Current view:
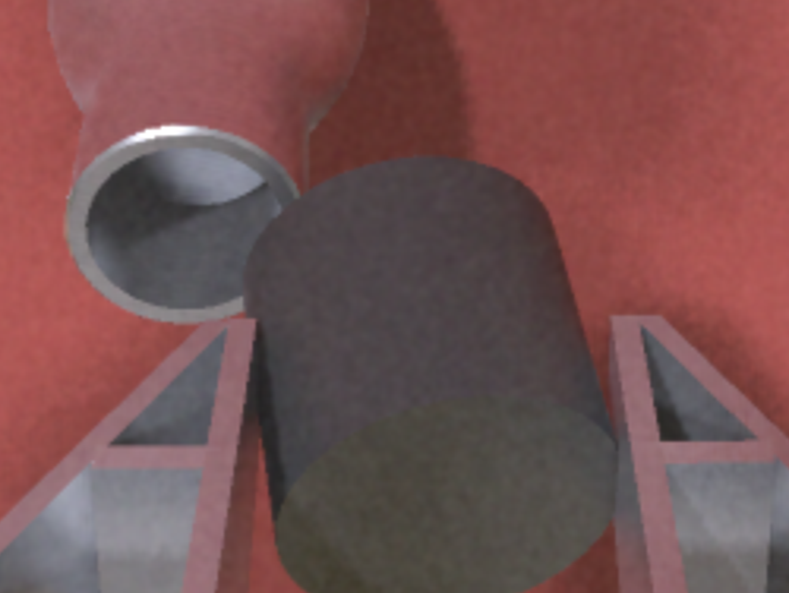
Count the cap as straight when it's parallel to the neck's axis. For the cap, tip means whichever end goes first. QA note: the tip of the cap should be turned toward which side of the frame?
Right
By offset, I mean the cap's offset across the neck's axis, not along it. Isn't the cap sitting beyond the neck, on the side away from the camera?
No
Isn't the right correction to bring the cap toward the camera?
No
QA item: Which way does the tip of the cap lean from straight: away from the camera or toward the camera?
The tip leans 11.0° toward the camera.
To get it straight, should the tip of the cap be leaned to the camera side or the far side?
Lean it 11.0° to the far side.
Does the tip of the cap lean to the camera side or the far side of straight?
It leans to the camera side, by 11.0°.
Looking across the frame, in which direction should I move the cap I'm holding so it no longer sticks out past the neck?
To the left.
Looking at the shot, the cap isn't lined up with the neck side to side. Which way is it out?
Right
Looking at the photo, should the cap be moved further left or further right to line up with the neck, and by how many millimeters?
Further left, 17 mm
